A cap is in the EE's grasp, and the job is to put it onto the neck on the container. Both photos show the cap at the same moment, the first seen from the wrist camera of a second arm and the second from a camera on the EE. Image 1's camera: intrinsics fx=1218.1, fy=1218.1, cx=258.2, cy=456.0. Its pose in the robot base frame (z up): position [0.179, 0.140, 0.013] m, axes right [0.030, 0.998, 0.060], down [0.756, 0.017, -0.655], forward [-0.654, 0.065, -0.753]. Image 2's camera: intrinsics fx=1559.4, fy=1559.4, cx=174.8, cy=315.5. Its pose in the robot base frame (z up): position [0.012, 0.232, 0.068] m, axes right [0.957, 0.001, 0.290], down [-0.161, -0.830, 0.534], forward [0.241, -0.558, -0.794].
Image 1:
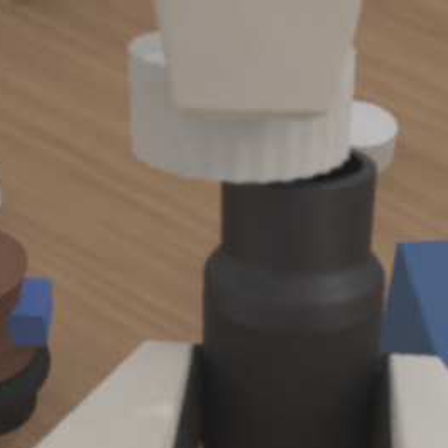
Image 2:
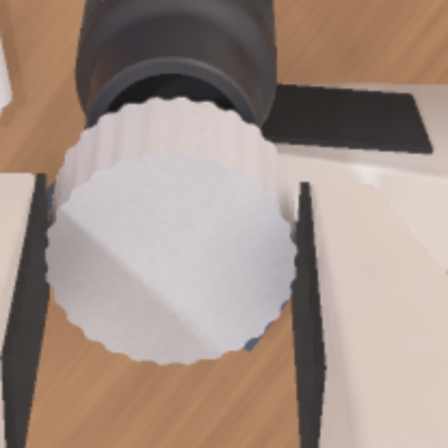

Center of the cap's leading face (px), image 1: (240, 148)
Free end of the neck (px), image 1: (299, 161)
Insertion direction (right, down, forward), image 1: [-0.03, 0.86, 0.51]
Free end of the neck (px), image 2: (172, 139)
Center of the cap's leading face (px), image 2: (173, 204)
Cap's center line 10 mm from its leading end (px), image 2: (171, 254)
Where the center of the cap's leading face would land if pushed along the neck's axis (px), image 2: (174, 197)
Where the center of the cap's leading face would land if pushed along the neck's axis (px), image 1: (240, 161)
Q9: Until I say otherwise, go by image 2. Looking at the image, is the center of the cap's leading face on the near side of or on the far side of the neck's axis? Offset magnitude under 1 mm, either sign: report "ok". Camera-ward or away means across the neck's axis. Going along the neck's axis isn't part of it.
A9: Far side
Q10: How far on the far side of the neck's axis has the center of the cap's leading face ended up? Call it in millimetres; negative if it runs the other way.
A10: 7.2
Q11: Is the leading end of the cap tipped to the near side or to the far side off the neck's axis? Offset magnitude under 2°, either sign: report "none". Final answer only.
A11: none
